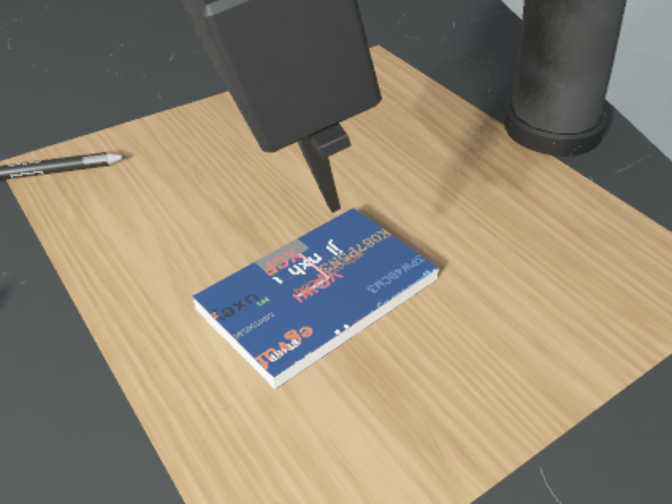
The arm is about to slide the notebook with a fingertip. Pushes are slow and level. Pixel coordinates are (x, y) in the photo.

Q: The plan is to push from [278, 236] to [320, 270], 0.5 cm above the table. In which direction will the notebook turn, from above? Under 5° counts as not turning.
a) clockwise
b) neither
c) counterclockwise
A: a
